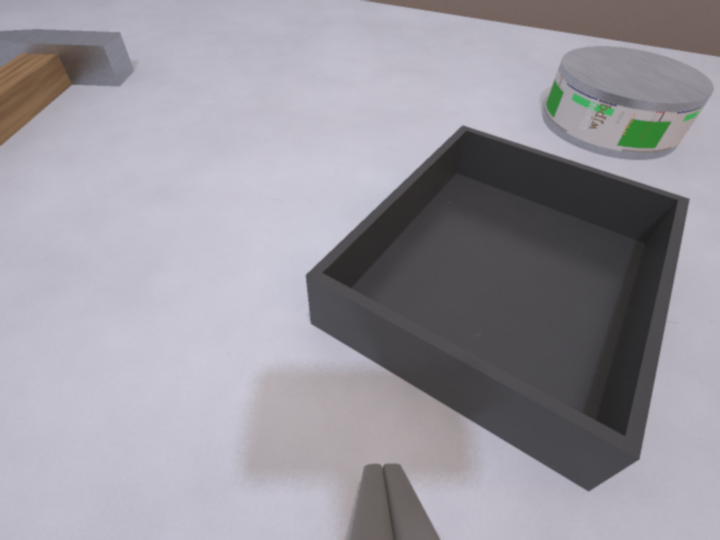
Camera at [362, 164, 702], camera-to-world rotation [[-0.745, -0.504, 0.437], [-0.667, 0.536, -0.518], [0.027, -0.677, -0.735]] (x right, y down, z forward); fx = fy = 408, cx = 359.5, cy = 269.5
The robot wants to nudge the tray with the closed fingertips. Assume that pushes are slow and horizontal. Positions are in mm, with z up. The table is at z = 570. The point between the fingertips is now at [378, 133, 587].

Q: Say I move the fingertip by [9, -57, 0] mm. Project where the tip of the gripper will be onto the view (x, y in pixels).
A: [469, 323]

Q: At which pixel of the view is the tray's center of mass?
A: [504, 267]

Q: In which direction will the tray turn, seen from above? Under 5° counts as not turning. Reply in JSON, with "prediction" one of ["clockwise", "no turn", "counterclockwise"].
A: {"prediction": "no turn"}

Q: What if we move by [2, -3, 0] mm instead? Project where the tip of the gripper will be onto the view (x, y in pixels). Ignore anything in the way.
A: [382, 458]

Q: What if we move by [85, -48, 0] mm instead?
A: [299, 234]

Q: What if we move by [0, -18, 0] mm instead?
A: [421, 423]
